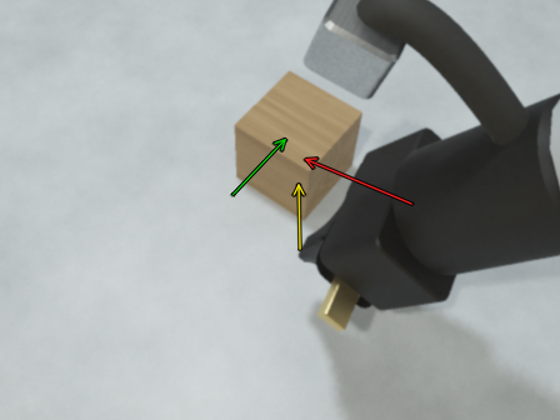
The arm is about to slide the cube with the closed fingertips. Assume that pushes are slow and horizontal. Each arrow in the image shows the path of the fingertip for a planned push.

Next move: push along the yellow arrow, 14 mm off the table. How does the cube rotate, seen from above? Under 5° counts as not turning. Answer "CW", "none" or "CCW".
CCW
